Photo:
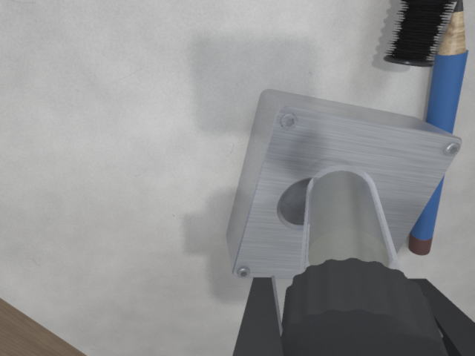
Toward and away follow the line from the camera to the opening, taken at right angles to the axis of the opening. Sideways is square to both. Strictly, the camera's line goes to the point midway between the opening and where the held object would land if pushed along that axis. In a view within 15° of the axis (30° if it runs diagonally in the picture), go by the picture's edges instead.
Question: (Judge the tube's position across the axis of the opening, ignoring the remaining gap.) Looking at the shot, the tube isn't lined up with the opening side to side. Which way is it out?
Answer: Right

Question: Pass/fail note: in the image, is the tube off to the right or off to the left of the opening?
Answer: Off to the right

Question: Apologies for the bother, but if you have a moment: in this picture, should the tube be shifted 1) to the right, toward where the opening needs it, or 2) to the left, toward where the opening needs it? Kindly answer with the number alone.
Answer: 2

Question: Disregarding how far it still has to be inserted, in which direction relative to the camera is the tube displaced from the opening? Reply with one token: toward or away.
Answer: toward

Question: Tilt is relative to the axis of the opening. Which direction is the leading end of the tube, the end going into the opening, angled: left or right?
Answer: right

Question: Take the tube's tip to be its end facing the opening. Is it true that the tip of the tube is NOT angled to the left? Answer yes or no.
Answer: yes
